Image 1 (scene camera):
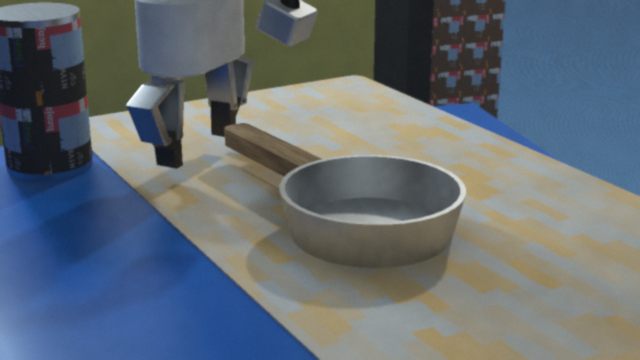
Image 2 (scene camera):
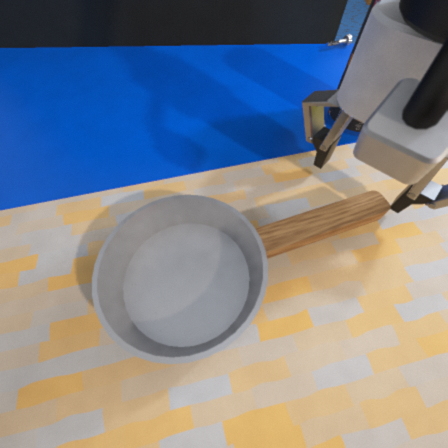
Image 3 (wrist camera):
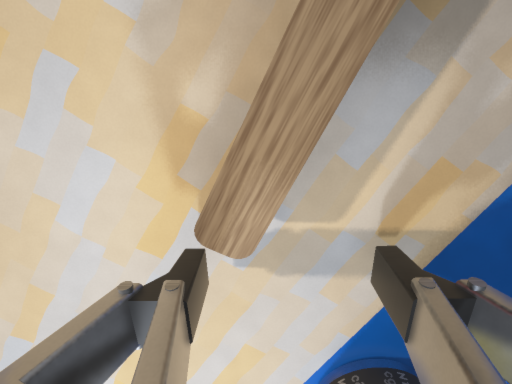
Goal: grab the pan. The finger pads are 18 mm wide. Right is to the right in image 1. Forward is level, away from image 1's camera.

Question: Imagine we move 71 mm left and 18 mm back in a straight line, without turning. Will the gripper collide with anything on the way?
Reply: Yes
